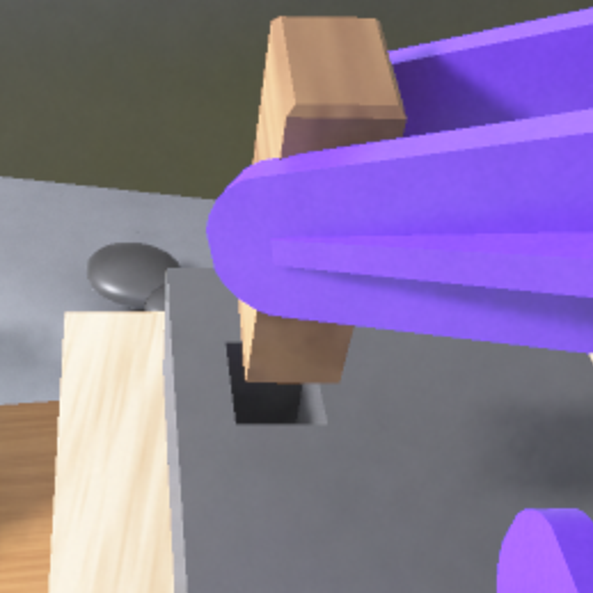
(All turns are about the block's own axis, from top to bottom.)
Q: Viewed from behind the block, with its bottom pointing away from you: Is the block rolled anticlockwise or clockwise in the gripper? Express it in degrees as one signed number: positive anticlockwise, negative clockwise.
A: 29
